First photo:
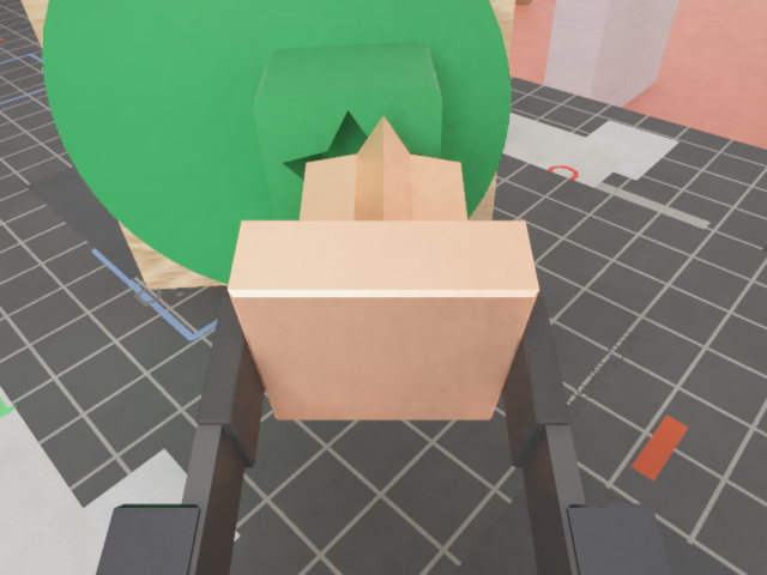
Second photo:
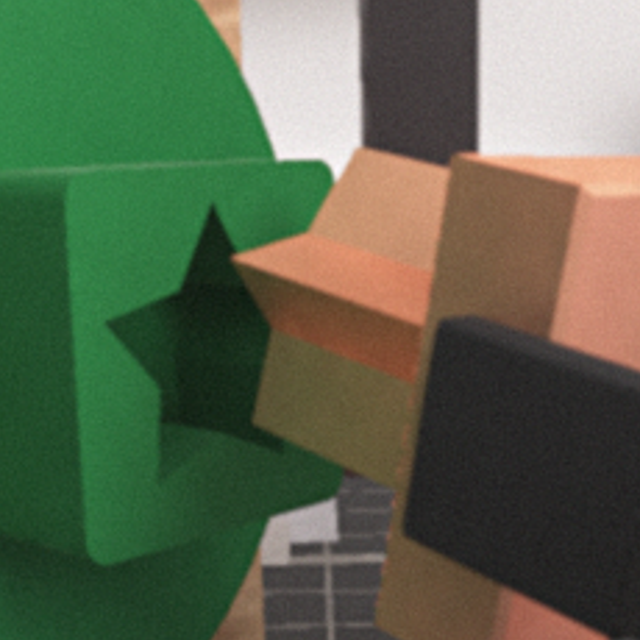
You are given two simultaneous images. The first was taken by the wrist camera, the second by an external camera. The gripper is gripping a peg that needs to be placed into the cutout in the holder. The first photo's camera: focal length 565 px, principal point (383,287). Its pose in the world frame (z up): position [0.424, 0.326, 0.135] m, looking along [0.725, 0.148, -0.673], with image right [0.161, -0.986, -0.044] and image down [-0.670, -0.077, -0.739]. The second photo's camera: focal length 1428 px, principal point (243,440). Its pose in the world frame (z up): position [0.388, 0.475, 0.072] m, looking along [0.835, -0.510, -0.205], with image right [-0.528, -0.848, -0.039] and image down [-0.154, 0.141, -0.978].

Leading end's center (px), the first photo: (383,179)
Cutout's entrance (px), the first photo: (354,178)
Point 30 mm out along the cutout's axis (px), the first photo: (354,236)
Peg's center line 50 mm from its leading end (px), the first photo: (383,326)
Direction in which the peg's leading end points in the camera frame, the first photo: [0.00, -0.80, 0.60]
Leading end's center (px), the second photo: (329,296)
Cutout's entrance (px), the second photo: (218,352)
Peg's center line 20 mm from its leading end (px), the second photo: (428,331)
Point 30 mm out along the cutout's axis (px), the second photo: (365,369)
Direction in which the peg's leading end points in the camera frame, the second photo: [-0.65, -0.32, 0.69]
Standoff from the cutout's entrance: 15.0 mm
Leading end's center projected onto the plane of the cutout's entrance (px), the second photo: (259,291)
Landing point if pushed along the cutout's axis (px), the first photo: (381,153)
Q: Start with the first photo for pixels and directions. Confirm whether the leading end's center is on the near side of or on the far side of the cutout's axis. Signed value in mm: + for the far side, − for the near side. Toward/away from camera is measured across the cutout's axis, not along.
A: -8.7
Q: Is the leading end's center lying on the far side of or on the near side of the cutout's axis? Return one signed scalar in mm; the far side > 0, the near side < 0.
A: -8.7
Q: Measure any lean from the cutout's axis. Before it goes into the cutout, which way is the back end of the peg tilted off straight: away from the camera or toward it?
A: The back end is tilted 11° away from the camera.
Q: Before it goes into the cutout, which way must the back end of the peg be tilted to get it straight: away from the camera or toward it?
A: The back end must be tilted 11° toward the camera.
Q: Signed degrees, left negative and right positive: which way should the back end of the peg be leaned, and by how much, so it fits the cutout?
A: +2°
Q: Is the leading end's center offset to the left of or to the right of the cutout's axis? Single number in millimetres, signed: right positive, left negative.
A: 8.8
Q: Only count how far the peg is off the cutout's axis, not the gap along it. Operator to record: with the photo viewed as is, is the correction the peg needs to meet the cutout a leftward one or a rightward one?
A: Leftward
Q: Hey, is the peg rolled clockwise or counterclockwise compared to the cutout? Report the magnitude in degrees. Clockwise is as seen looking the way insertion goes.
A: Clockwise, 2 degrees
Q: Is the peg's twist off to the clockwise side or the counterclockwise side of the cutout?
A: clockwise
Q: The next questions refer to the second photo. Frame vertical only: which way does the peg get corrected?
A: Toward the bottom
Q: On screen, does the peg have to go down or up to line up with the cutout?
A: Down
